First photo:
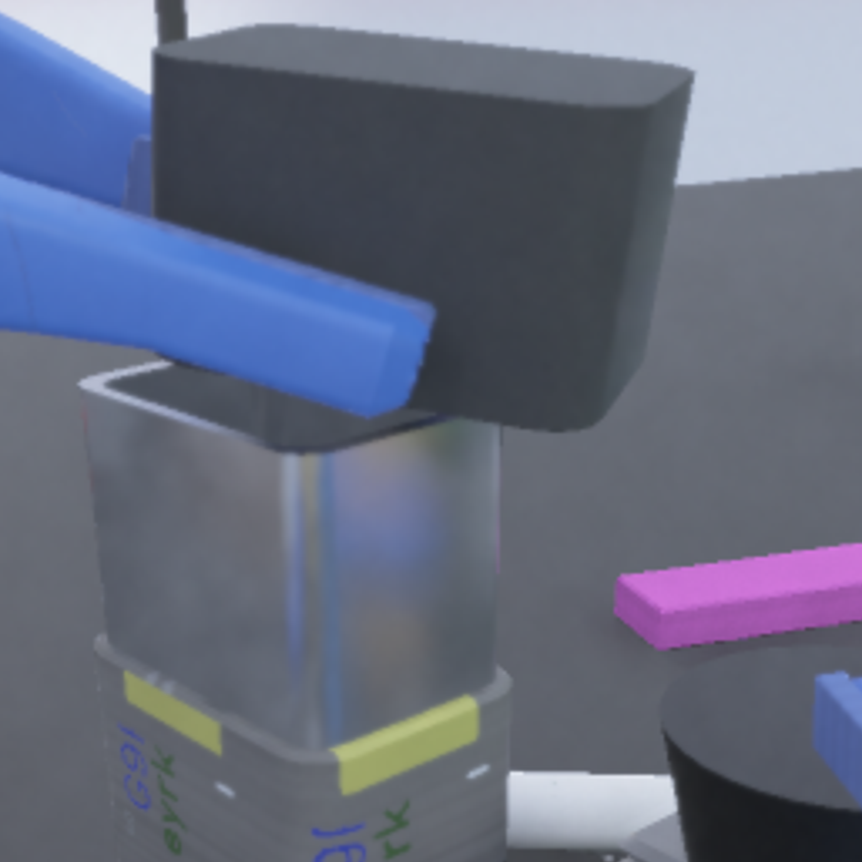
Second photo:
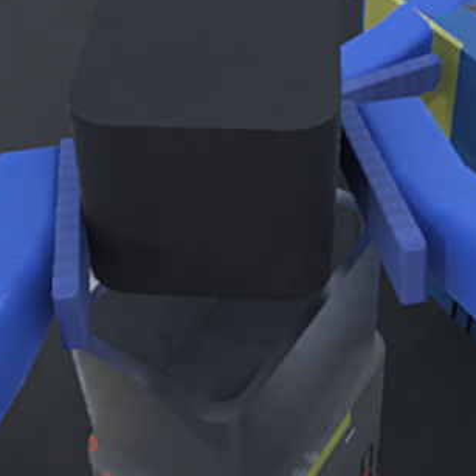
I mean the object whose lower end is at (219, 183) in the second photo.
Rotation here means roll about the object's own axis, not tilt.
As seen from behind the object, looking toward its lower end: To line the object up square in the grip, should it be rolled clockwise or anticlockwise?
Anticlockwise
